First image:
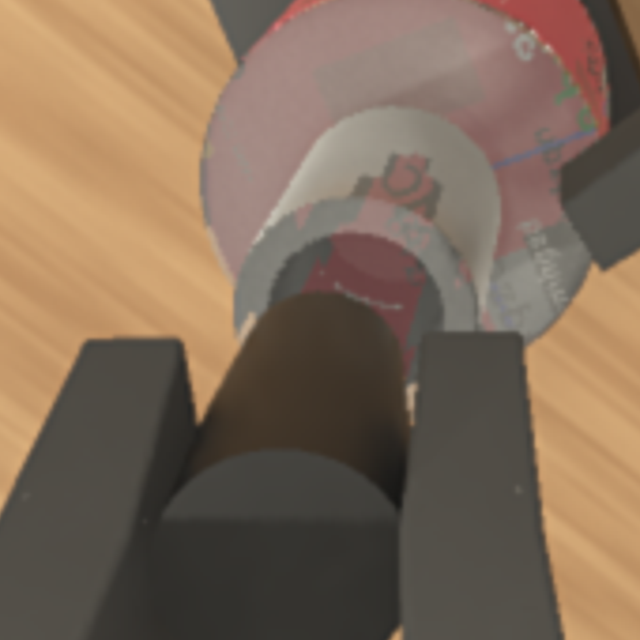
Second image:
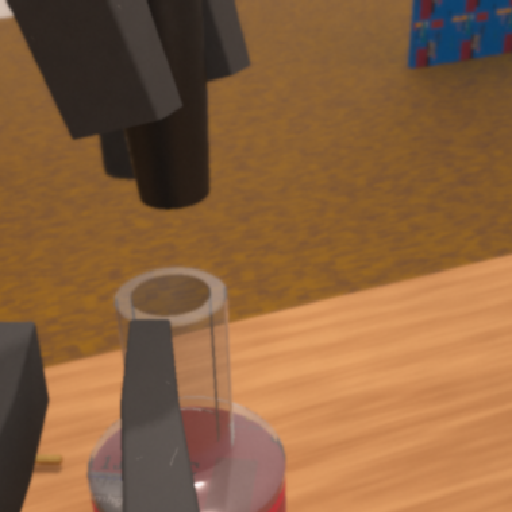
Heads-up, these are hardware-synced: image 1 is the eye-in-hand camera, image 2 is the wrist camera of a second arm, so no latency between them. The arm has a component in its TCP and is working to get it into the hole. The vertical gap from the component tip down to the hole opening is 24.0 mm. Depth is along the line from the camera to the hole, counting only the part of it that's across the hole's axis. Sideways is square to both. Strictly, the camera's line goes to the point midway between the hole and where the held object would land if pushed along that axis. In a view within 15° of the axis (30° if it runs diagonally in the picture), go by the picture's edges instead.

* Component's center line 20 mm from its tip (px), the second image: (161, 92)
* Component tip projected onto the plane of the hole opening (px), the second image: (183, 298)
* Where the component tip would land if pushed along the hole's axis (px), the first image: (356, 284)
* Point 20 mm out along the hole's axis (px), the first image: (328, 389)
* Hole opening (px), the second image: (170, 294)
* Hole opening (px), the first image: (355, 317)
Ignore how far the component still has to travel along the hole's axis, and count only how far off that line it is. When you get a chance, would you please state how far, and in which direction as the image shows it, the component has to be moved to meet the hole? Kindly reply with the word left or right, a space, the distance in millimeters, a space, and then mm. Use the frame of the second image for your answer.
left 3 mm
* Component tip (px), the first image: (322, 368)
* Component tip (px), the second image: (174, 192)
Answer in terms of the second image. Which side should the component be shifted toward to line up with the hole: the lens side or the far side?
the far side
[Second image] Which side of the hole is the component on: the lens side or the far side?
the lens side
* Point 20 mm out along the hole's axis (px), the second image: (162, 208)
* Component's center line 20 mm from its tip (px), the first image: (304, 458)
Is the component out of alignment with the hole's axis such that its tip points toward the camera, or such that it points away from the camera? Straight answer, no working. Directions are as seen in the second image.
Away
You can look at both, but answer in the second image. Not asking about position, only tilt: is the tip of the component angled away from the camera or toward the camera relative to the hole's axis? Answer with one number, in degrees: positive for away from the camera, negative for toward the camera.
3
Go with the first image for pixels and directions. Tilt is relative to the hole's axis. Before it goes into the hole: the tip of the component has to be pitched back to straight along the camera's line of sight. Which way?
Toward the lens
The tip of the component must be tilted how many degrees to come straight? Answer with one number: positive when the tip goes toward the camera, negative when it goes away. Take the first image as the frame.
+2°
